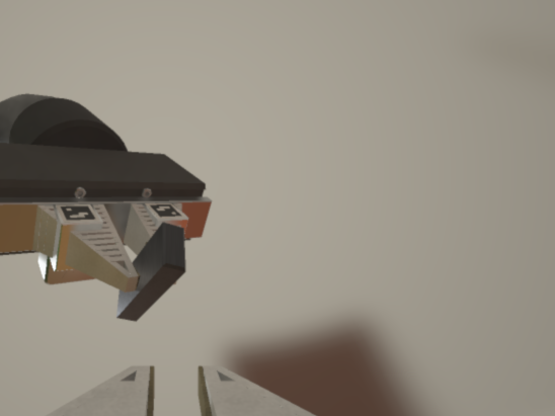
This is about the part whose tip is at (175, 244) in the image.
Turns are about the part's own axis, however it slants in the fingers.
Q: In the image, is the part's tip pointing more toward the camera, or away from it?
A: Toward

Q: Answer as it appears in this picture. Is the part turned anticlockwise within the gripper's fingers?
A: No
